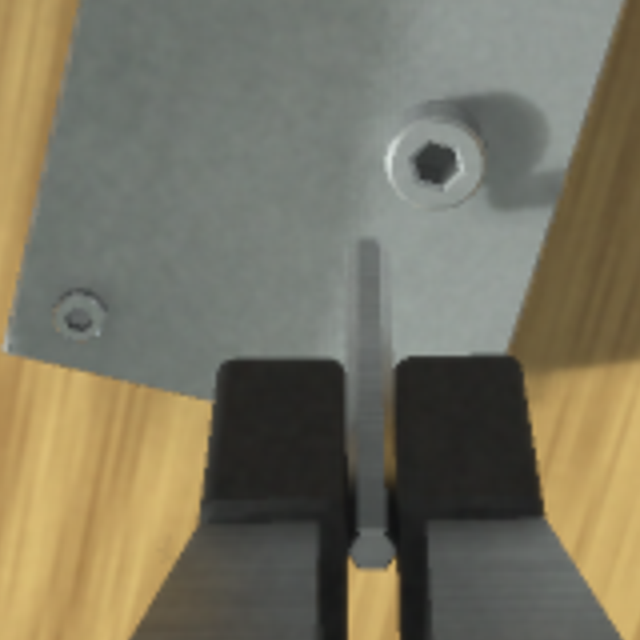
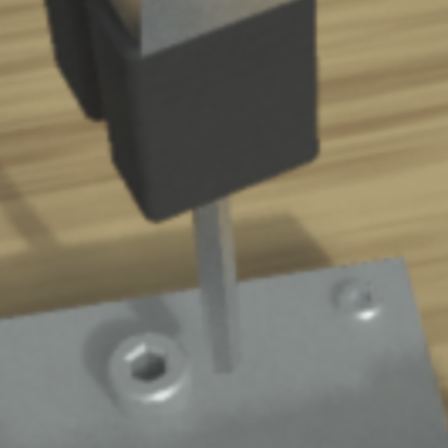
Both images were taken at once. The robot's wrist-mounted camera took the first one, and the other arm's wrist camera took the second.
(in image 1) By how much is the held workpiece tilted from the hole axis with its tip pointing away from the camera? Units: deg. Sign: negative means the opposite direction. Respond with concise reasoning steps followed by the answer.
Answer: Tip at [368, 253]
30 mm back along its center line: [371, 448]
If it were straight, that would be at [371, 448]
The difference has a component of 0.0 px further from the camera
At about 13.94 px/mm, that's 0.0 / 13.94 = 0.0 mm
Its rear end leans asin(0.0 / 30) = 0° that way
So: 0

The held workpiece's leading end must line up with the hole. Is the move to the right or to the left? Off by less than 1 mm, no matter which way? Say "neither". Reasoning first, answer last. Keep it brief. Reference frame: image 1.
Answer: Tip at [368, 253], hole at [436, 166]
Gap along the axis ≈ 3.6 mm
Pushed straight in, it lands at [368, 234]
Its miss has a component of 72.0 px to the left
Scale that way ≈ 13.1 px/mm
Offset = 72.0 / 13.1 = 5.5 mm
So: right

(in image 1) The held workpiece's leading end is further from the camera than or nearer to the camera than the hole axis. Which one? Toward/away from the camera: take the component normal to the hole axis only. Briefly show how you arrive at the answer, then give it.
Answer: Image 1: tip at [368, 253], hole at [436, 166]
Image 2: tip at [224, 361], hole at [147, 364]
Let g be the gap along the axis, d the offset away from image 1's camera, and s the offset to the right in image 1
s ≈ -5.5 mm
In image 1 it looks 6.0 mm out along the axis: 0.37 g + 0.93 d + 0.04 s = 6.0
In image 2 it looks -0.7 mm out along the axis: 0.58 g + 0.27 d + 0.77 s = -0.7
Solving: g = 3.7 mm, d = 5.2 mm
So: further

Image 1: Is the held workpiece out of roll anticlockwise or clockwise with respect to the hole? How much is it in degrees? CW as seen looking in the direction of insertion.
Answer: anticlockwise, 16 degrees
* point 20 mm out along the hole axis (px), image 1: [447, 276]
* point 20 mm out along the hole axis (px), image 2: [126, 224]
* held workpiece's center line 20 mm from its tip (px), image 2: [211, 218]
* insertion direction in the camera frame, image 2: [0.00, 0.50, 0.87]
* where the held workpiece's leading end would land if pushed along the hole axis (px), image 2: [226, 383]
